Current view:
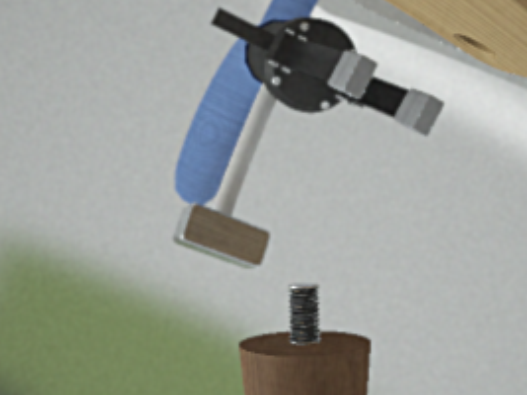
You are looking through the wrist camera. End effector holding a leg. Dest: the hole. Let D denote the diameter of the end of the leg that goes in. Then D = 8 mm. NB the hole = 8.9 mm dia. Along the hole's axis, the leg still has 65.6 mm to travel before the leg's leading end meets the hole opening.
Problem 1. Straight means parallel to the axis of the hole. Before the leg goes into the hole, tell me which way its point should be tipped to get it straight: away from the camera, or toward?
Toward
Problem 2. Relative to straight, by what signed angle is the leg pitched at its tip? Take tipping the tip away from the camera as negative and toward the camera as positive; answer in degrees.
-7°
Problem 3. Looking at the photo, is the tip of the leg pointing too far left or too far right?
It's pointing too far left.
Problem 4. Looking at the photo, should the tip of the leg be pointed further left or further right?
It should be pointed further right.
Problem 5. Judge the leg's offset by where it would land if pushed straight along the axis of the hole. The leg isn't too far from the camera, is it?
Yes, it is.
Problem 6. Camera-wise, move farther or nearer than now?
Nearer
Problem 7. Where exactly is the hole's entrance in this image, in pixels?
(475,46)
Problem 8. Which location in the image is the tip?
(303,284)
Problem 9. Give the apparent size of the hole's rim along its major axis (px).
44 px
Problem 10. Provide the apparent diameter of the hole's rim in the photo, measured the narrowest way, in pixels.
9 px
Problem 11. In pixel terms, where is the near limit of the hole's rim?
(478,42)
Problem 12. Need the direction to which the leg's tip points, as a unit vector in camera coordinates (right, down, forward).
[-0.02, -1.00, -0.10]
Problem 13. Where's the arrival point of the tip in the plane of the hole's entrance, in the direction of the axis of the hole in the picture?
(429,40)
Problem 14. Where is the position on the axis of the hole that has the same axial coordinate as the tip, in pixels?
(330,324)
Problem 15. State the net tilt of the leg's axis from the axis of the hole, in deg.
29 deg
